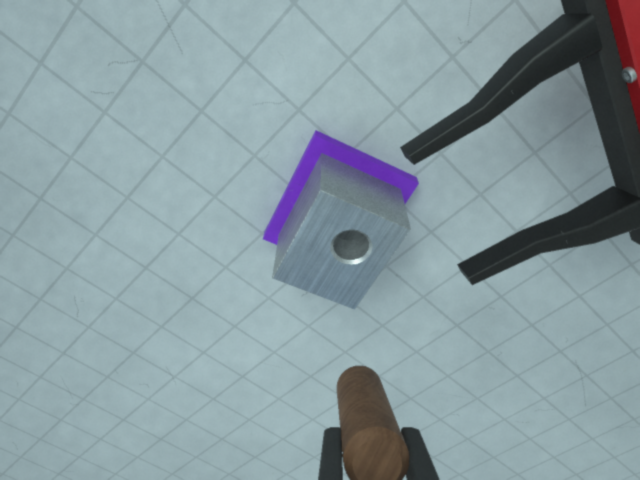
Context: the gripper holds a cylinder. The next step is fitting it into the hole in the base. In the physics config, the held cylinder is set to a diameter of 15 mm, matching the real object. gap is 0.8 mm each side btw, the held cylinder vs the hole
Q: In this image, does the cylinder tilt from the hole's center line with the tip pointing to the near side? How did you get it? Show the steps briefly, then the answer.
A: If it were straight, the cylinder would be seen about 50° from end-on
It's seen about 18° from end-on
Its back end leans 50 - 18 = 32° to the near side, so its tip points to the far side
Answer: no
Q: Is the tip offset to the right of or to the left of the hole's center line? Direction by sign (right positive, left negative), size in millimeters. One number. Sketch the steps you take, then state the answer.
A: Tip at (358, 386), hole at (351, 247)
Gap along the axis ≈ 76.4 mm
Pushed straight in, it lands at (350, 252)
Its miss has a component of 0.9 px left
Scale that way ≈ 2.19 px/mm
Offset = 0.9 / 2.19 = 0.4 mm
Answer: -0.4
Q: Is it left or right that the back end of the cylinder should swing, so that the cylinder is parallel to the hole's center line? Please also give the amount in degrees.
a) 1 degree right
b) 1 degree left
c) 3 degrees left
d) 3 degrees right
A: c
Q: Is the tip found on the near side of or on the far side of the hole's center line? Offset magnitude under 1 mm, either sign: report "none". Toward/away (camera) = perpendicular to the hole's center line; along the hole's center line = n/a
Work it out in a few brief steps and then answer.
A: Tip at (358, 386), hole at (351, 247)
Gap along the axis ≈ 76.4 mm
Pushed straight in, it lands at (350, 252)
Its miss has a component of 5.5 px to the far side
Scale that way ≈ 1.79 px/mm
Offset = 5.5 / 1.79 = 3.1 mm
Answer: far side
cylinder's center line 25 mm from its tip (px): (365, 414)
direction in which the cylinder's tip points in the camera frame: [0.00, -0.02, 1.00]
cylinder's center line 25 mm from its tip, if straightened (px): (363, 455)
